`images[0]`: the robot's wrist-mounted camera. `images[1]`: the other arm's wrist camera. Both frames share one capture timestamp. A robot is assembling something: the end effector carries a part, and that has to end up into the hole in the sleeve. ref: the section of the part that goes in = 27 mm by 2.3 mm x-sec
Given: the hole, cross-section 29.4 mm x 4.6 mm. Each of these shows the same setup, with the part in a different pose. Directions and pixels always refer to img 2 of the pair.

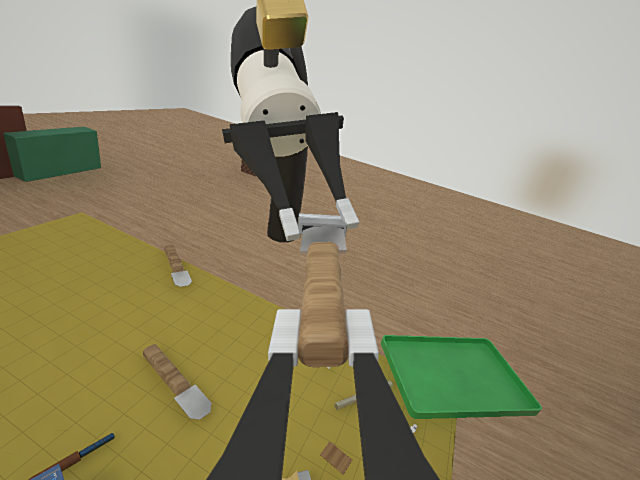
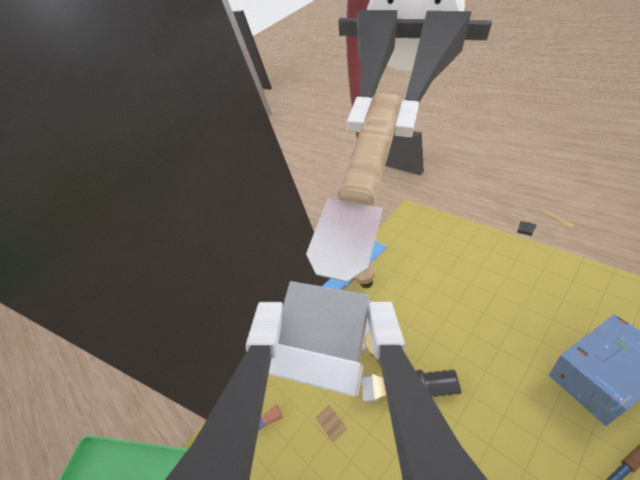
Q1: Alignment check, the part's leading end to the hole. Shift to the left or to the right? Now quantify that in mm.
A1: 0.6 mm right
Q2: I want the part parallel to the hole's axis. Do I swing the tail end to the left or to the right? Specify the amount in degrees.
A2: 4° left
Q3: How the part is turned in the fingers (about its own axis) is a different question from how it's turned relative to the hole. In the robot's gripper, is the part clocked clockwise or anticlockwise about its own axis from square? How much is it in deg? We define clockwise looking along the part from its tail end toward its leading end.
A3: 2° anticlockwise
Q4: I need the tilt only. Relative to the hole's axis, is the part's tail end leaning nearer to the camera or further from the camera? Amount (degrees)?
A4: 11° further
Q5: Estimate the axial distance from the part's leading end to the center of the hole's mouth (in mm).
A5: 4.7

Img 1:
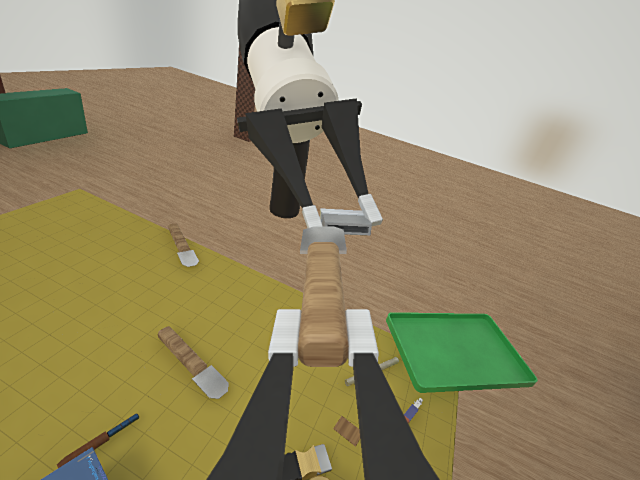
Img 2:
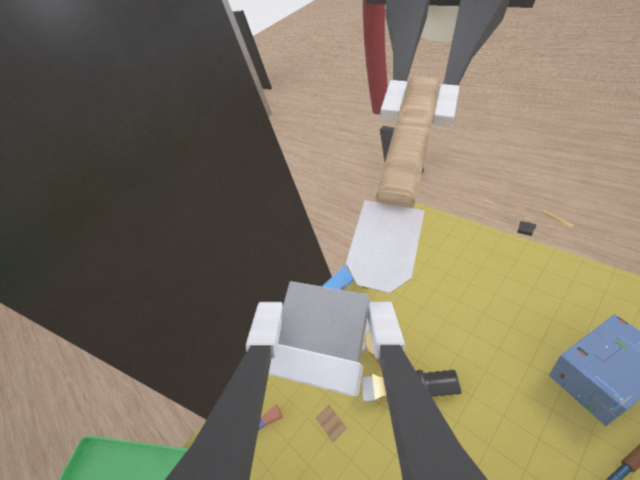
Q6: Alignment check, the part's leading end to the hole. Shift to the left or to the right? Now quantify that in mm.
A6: 17.2 mm left
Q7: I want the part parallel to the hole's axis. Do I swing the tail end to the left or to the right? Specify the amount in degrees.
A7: 4° left
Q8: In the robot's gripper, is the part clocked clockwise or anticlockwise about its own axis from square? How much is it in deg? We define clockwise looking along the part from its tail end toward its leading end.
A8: 0°
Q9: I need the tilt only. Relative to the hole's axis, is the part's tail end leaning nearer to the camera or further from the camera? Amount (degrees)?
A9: 5° further
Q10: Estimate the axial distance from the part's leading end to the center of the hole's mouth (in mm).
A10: 3.3

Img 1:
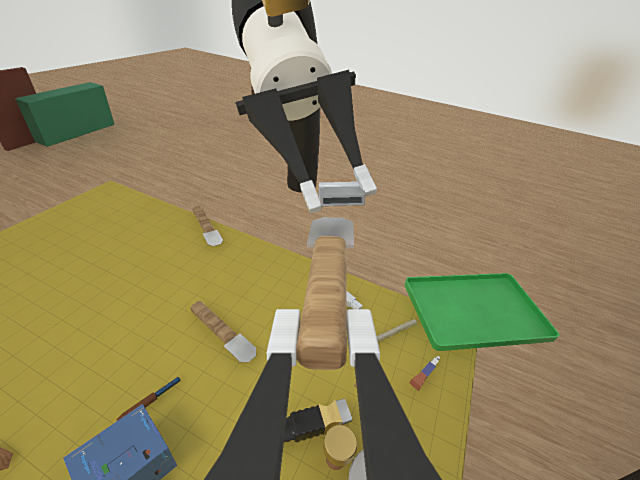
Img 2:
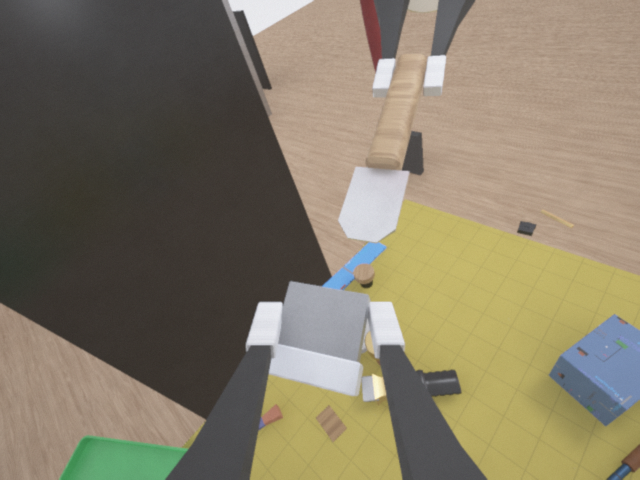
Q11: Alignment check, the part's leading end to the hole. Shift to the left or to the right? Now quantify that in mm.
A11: 9.1 mm left
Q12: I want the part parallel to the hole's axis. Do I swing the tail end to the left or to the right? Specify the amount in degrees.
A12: 4° left
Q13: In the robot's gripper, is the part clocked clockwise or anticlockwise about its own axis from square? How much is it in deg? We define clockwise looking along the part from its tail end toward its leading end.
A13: 0°
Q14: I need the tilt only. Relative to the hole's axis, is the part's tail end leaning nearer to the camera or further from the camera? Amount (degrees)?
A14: 4° further
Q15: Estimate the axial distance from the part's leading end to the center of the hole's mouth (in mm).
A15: 26.4

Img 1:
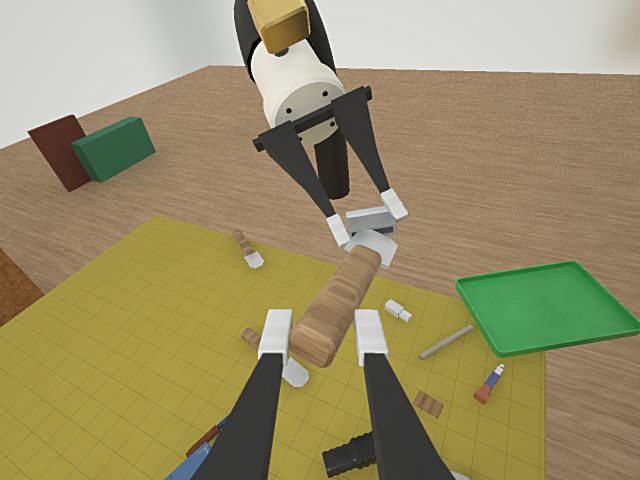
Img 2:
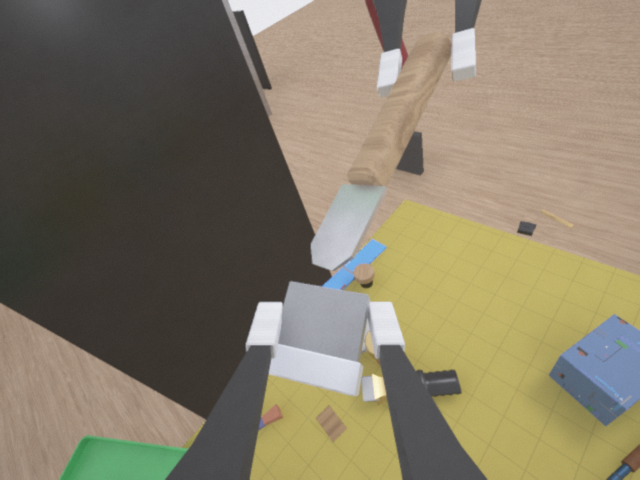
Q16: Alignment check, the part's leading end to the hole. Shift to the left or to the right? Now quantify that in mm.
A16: 5.2 mm right
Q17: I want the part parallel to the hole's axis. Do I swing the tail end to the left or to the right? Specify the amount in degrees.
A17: 14° left
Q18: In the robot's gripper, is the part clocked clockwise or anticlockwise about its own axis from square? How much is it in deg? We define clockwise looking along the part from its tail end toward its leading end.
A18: 19° clockwise
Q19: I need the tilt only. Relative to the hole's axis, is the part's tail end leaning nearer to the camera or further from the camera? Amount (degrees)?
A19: 10° nearer
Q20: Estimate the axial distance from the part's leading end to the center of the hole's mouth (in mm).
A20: 9.0

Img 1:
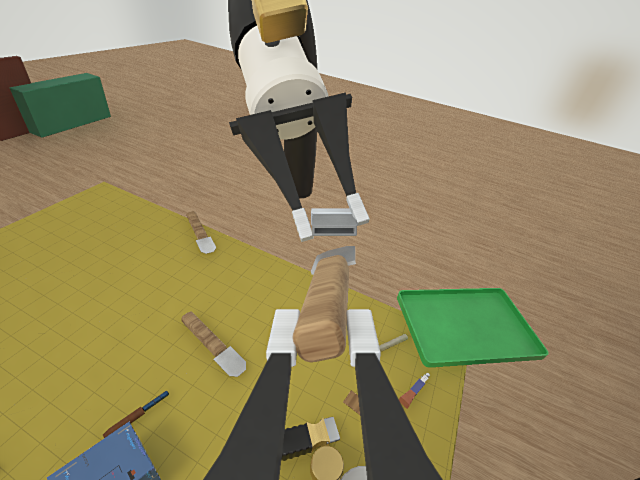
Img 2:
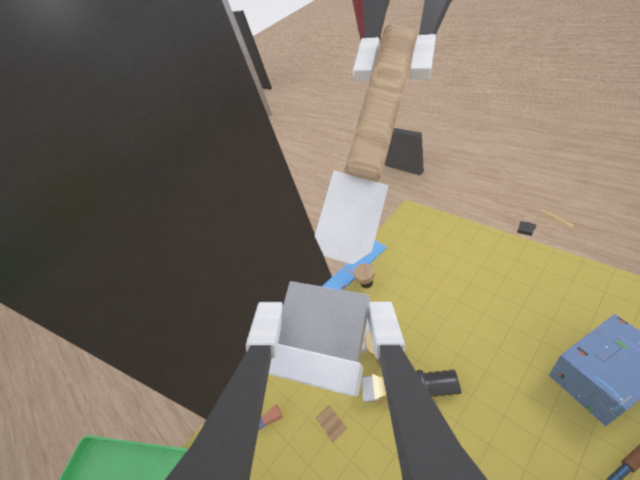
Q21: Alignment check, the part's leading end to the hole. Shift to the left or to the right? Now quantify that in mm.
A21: 0.7 mm left
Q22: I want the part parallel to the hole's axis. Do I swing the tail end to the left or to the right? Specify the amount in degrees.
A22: 3° left
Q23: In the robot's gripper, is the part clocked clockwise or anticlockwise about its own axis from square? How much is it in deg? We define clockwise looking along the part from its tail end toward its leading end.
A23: 16° anticlockwise
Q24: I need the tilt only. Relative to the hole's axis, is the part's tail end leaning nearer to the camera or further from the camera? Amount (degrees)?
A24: 10° nearer
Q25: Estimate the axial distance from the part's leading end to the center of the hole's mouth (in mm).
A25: 16.3

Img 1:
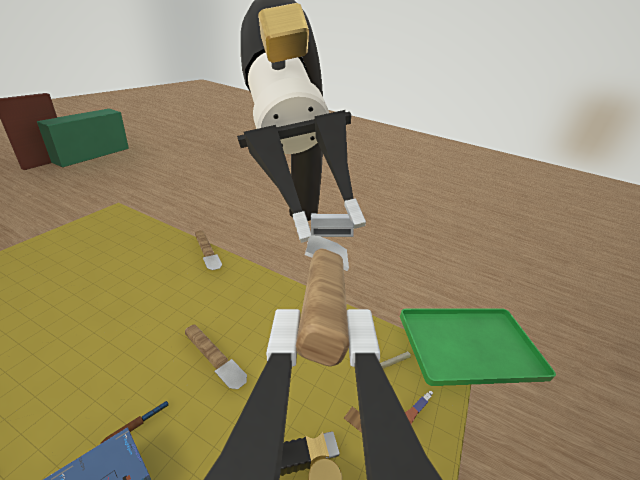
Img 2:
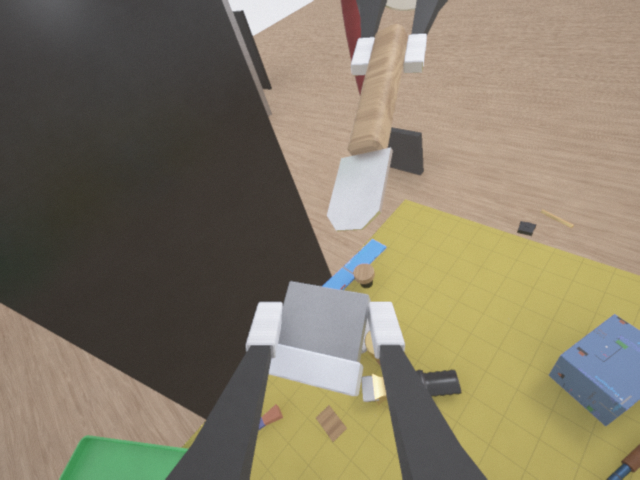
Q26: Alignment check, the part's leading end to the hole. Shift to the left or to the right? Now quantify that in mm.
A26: 2.4 mm left
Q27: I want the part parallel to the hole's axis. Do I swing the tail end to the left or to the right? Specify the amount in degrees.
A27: 0°
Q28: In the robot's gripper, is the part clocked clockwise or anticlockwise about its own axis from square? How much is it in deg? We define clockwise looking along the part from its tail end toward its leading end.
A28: 22° clockwise
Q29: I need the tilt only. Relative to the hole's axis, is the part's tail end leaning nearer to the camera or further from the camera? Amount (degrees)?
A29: 0°
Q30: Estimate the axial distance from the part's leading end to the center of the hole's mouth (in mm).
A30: 27.8
